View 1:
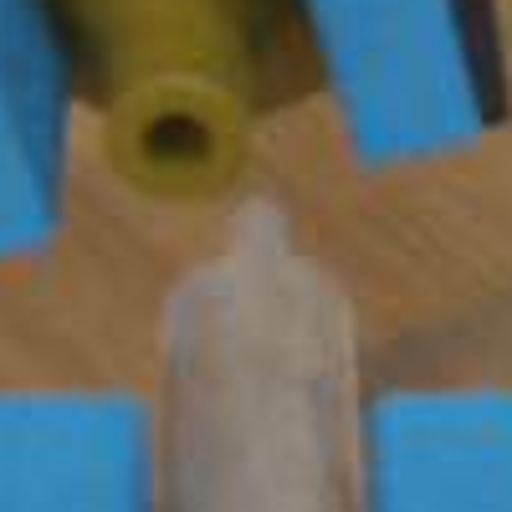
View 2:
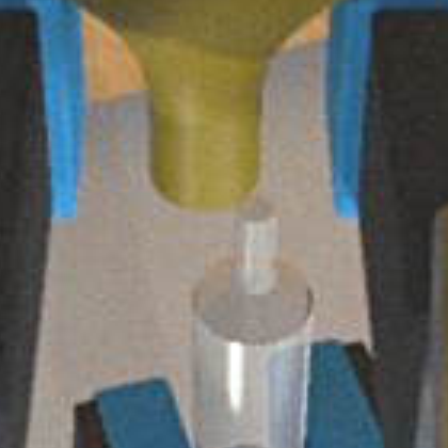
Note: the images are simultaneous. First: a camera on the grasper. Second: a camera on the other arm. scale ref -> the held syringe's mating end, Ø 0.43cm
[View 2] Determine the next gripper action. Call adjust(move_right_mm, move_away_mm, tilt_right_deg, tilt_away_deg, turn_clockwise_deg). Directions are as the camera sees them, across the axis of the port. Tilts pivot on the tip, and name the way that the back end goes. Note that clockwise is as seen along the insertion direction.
adjust(-4.7, -2.9, 0, 0, 0)
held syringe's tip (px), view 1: (257, 220)
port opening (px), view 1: (177, 144)
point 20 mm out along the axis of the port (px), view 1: (170, 314)
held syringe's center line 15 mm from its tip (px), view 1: (257, 354)
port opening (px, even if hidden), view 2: (204, 174)
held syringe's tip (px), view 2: (255, 209)
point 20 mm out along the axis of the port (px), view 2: (204, 324)
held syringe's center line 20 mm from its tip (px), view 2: (251, 350)
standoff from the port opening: 7 mm
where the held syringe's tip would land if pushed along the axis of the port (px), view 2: (257, 152)
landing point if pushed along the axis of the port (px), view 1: (256, 162)
